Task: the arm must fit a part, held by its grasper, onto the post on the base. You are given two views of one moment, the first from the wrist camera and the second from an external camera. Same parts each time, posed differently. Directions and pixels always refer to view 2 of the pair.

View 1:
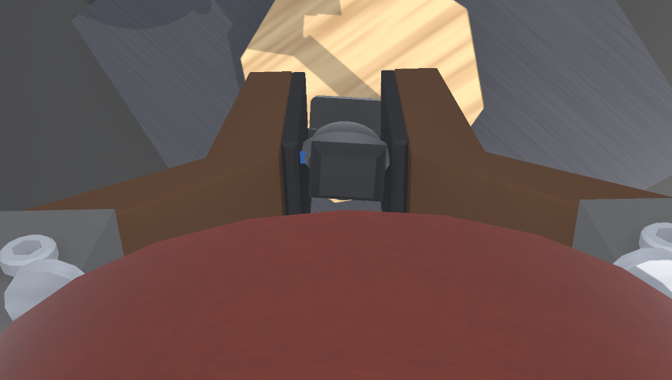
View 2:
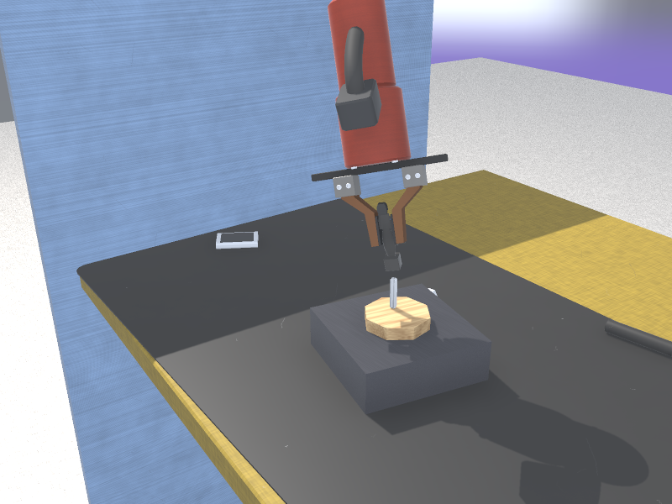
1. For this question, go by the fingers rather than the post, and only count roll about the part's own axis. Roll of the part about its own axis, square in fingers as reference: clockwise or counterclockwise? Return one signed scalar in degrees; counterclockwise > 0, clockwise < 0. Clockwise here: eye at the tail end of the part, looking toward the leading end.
-5
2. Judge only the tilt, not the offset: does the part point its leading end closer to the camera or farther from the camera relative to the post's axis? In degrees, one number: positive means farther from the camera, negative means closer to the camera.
0
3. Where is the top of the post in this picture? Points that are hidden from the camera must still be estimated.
(393, 277)
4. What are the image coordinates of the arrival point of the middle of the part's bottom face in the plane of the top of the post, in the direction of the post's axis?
(393, 277)
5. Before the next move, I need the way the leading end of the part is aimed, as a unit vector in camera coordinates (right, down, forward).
[0.21, 0.90, 0.39]
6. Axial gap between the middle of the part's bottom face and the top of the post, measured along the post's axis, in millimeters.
9 mm

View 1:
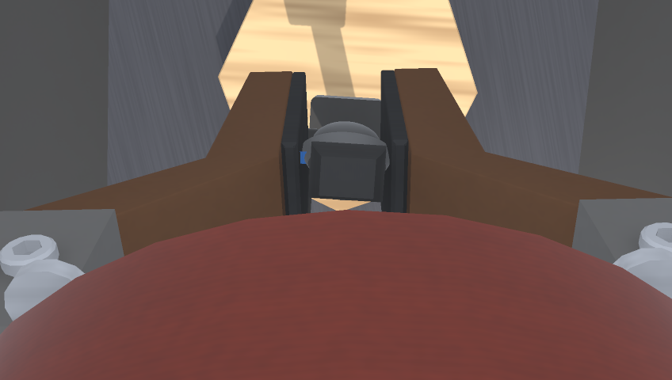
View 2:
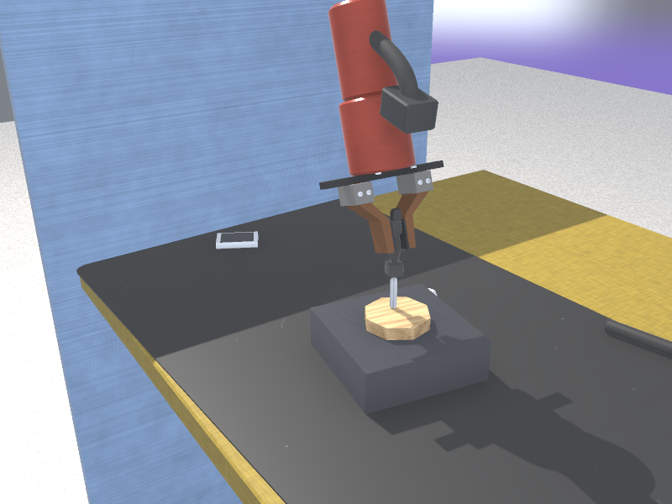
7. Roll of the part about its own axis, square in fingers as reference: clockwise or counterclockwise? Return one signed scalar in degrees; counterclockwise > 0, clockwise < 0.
-5
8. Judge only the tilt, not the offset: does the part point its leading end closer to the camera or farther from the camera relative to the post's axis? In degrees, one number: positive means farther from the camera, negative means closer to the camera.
0
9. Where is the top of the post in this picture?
(393, 277)
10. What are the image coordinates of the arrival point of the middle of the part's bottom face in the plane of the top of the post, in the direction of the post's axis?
(394, 277)
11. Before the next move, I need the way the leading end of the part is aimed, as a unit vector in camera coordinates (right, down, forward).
[0.01, 0.91, 0.42]
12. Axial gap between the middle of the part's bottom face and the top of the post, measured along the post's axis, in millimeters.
4 mm

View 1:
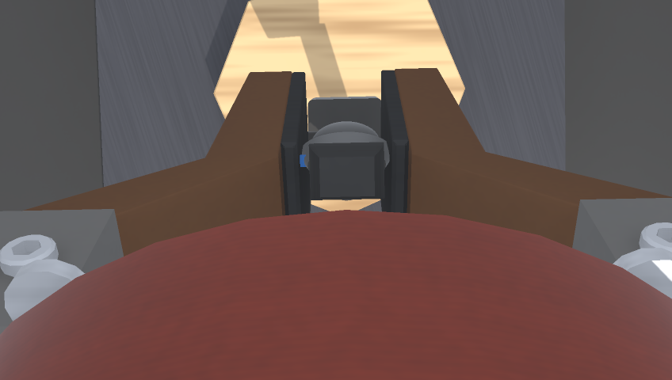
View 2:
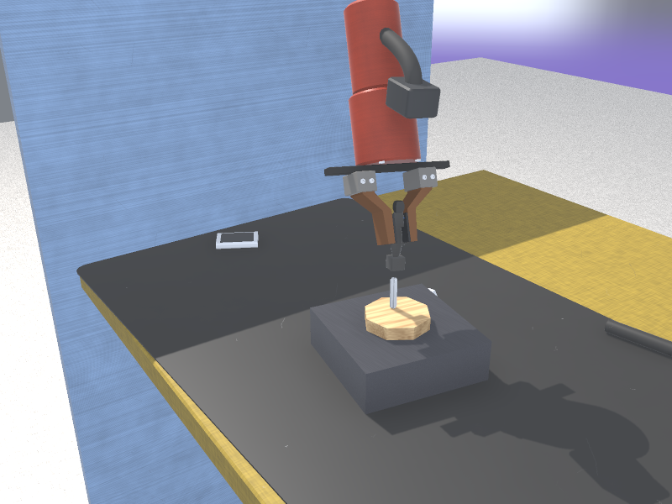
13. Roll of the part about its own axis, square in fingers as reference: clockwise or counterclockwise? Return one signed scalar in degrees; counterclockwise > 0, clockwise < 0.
0
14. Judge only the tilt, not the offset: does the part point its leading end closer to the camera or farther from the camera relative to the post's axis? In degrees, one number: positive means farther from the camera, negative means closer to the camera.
-7
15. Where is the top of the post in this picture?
(393, 277)
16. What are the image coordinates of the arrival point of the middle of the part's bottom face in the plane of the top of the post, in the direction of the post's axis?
(394, 276)
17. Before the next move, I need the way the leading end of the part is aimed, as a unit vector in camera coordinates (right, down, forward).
[-0.03, 0.95, 0.30]
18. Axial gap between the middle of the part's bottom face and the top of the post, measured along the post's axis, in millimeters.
7 mm
